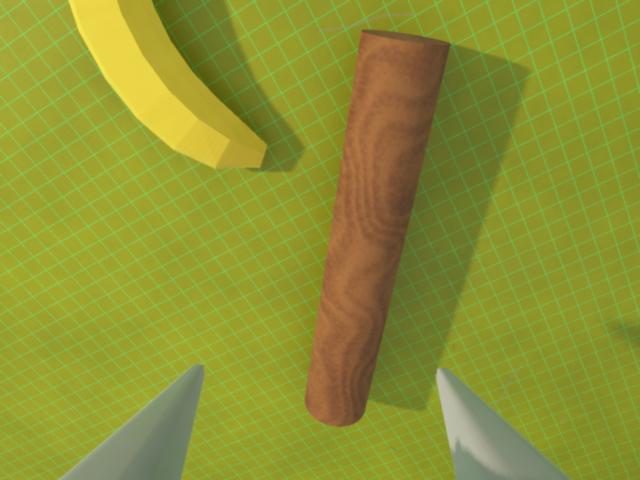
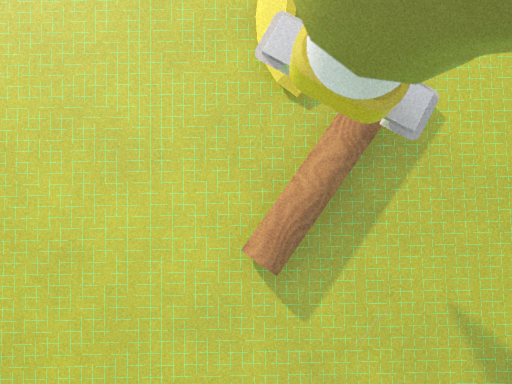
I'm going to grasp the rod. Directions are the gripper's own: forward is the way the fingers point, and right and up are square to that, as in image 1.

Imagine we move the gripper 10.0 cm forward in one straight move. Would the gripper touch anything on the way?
Yes.
